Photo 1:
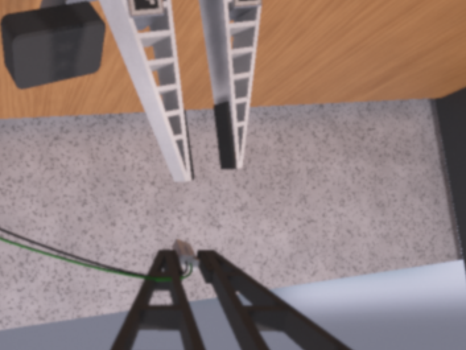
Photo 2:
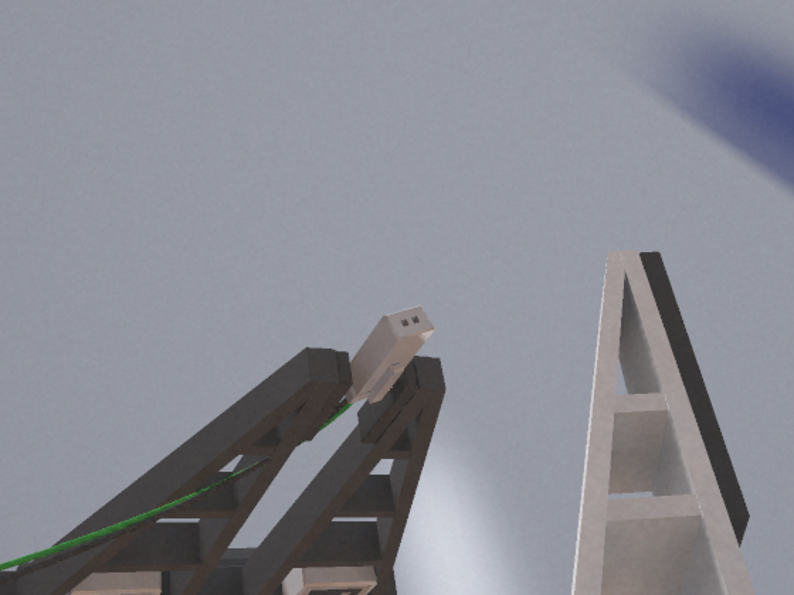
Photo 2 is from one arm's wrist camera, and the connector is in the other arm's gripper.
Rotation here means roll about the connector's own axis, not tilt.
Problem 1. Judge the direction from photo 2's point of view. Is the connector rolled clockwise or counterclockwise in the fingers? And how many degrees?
22 degrees counterclockwise
